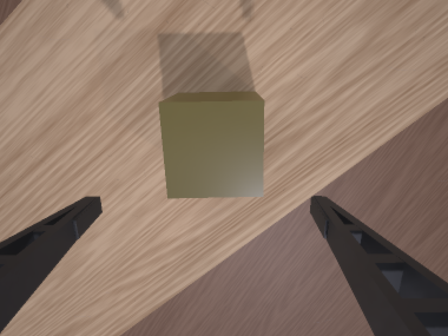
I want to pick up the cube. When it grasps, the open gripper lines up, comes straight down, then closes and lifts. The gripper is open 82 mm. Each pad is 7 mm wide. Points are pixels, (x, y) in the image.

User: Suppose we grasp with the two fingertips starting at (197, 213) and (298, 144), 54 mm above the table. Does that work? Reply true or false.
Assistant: false
